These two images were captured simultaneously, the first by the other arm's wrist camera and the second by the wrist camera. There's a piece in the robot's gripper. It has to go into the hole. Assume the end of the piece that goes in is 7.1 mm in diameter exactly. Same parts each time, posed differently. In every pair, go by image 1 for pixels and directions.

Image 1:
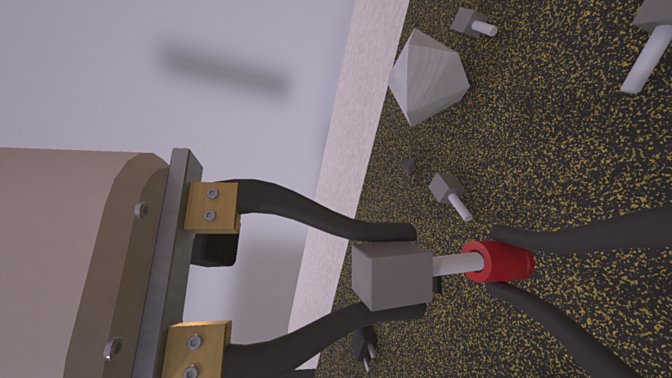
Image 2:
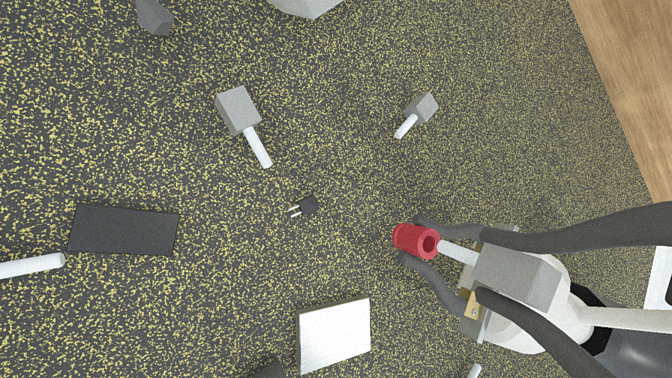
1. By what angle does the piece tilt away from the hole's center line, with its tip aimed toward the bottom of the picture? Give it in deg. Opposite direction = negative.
-4

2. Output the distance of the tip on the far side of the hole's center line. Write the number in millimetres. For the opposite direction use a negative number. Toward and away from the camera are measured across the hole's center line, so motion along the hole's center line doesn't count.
-5.2

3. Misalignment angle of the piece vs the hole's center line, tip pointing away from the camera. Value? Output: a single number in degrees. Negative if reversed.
0
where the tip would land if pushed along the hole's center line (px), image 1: (484, 260)
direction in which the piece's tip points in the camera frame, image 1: [0.96, -0.02, 0.29]

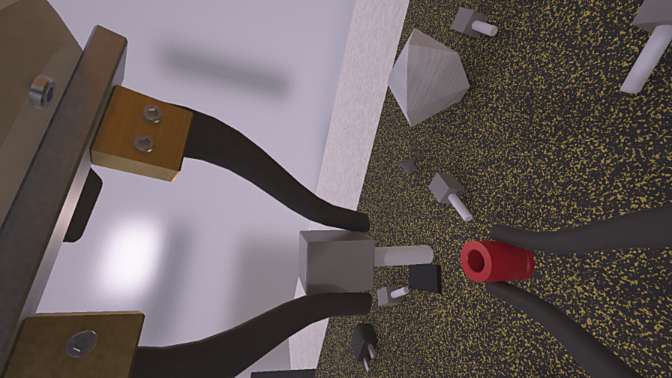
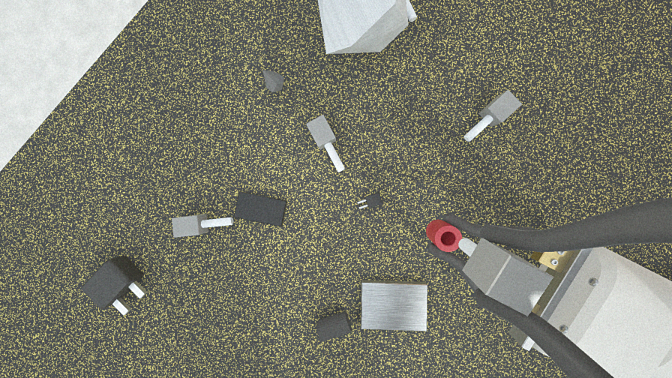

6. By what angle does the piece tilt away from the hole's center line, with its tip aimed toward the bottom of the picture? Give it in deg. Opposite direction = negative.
-2

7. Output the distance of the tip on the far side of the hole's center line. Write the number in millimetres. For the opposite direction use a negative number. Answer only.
-0.8

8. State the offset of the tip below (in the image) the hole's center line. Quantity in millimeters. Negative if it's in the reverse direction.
-3.0

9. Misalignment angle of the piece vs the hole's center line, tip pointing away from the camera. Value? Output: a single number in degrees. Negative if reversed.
0
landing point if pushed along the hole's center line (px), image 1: (475, 253)
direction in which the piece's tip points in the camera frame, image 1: [0.96, 0.03, 0.28]
